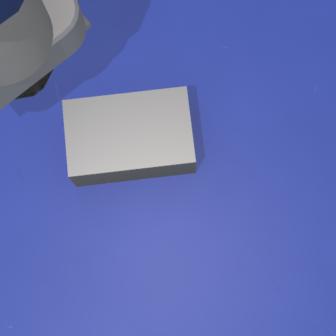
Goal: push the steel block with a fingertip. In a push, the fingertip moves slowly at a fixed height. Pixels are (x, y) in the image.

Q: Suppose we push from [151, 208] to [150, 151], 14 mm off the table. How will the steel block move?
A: It slides, and turns counterclockwise by about 25° (seen from above).
